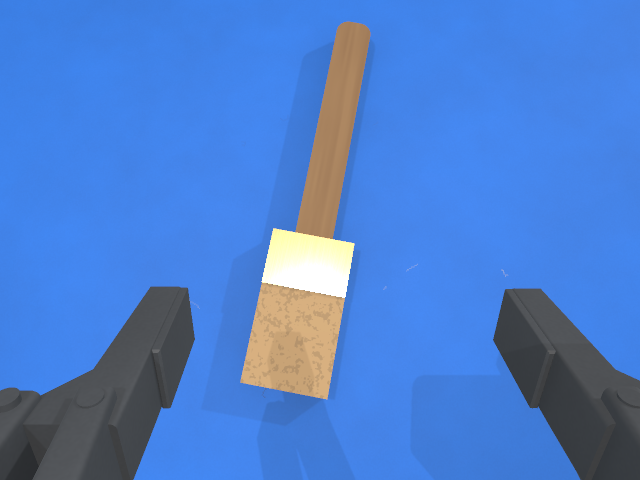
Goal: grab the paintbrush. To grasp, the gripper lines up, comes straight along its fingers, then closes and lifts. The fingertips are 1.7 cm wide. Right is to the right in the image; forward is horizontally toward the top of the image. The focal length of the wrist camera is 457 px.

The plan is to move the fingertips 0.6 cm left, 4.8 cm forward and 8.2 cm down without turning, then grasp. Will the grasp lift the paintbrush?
Yes

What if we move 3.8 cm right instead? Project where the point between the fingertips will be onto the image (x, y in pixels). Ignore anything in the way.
(482, 314)

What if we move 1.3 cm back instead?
(346, 365)

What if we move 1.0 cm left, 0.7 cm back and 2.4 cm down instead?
(308, 341)

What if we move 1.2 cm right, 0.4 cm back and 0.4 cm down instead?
(386, 328)
